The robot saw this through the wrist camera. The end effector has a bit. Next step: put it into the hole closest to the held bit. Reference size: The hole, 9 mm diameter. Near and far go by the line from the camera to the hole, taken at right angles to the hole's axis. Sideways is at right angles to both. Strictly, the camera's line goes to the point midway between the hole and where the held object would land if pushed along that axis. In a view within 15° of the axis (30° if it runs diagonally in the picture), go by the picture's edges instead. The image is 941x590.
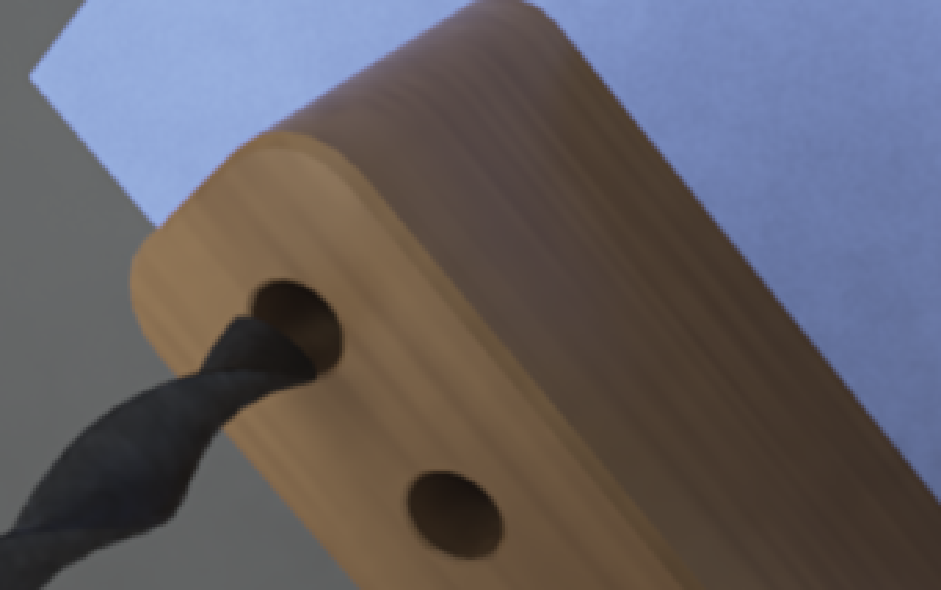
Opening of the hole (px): (294, 331)
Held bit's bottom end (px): (274, 349)
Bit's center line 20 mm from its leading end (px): (127, 474)
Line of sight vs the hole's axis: 42.9°
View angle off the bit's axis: 41.3°
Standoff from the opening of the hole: 3.3 mm
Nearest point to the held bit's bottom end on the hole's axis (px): (273, 349)

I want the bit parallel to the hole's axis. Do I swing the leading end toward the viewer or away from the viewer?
Toward

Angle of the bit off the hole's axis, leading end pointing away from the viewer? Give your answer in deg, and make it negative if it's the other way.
2.8
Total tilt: 2.9°
